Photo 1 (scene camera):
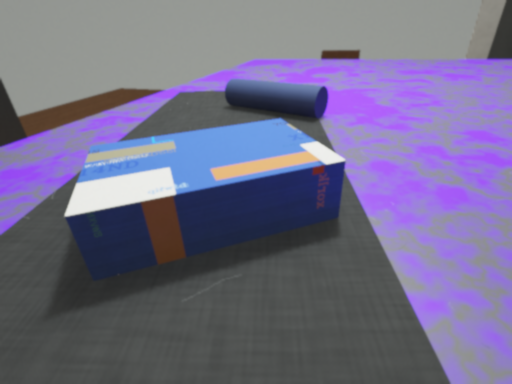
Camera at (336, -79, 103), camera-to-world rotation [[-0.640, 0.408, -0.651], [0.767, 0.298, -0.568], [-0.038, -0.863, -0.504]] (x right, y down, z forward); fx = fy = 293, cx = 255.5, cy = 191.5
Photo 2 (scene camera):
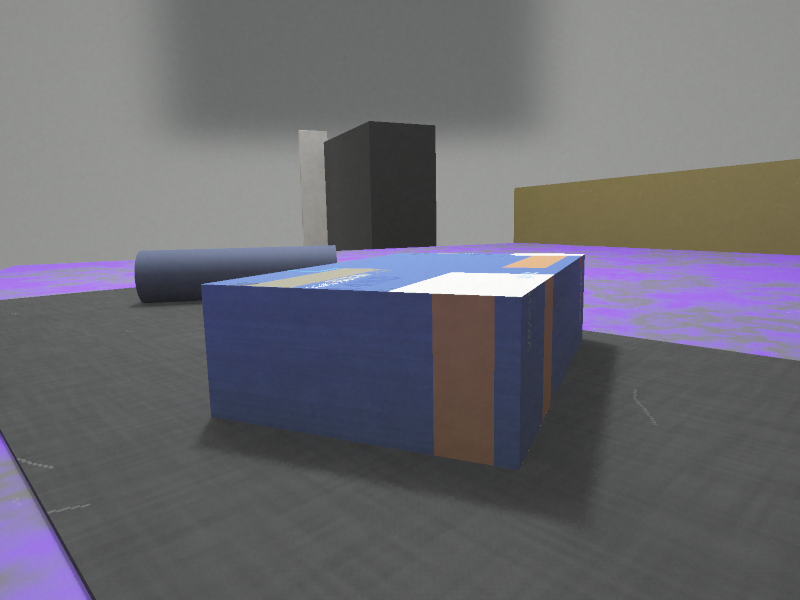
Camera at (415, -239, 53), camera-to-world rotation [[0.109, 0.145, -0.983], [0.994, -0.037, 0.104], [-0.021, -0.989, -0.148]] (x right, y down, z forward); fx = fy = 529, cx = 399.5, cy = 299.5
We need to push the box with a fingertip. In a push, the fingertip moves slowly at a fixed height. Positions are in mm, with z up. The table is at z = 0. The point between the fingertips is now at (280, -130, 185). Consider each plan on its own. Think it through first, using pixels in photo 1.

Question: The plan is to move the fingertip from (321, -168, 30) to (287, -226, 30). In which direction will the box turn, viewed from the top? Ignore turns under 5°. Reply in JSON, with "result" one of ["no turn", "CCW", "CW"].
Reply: Center of mass: (209, 180)
Path: (85, 283) to (103, 189)
Looking along the push, its line passes 56 mm left of the center of mass.
Pushing on the left turns it clockwise.
Answer: {"result": "CW"}

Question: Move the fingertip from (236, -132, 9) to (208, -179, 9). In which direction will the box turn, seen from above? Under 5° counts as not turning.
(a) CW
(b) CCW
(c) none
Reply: Center of mass: (209, 180)
Path: (311, 242) to (269, 190)
Looking along the push, its line passes 35 mm right of the center of mass.
Pushing on the right turns it counterclockwise.
Answer: b

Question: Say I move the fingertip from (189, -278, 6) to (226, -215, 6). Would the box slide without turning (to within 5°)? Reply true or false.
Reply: Center of mass: (209, 180)
Path: (193, 151) to (211, 189)
Looking along the push, its line passes 2 mm left of the center of mass.
That leaves almost no lever to turn it.
Answer: true

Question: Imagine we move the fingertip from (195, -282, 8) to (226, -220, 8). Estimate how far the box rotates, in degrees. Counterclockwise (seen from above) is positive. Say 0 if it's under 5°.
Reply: Center of mass: (209, 180)
Path: (184, 150) to (205, 184)
The line of the push goes through the center of mass.
That leaves almost no lever to turn it.
Answer: 0
